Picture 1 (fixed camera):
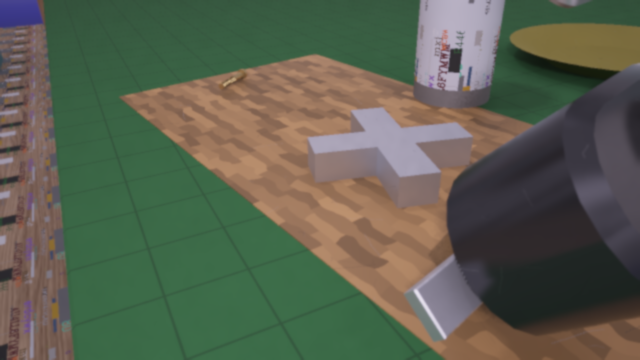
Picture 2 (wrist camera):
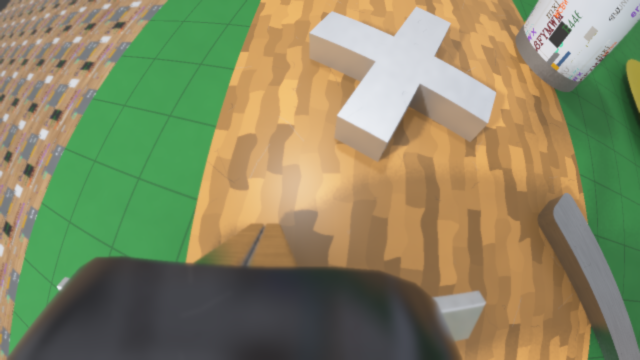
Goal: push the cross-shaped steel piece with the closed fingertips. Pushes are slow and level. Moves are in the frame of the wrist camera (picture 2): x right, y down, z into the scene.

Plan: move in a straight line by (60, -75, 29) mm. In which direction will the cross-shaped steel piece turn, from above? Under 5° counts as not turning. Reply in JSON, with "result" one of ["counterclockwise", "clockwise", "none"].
{"result": "none"}

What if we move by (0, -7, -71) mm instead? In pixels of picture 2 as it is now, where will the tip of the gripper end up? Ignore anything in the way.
(188, 274)

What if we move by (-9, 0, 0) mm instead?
(244, 236)

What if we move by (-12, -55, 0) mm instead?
(239, 101)

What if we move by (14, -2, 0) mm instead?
(302, 232)
